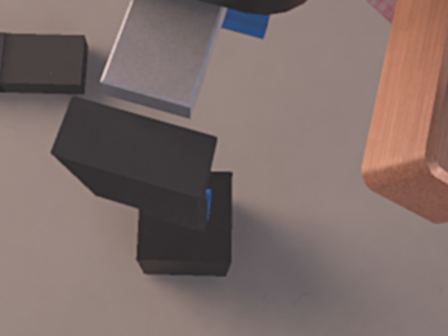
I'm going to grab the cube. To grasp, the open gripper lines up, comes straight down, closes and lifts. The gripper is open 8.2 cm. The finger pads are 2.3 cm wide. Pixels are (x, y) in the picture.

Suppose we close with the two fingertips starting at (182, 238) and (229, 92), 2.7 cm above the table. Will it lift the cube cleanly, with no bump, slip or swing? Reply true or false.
false
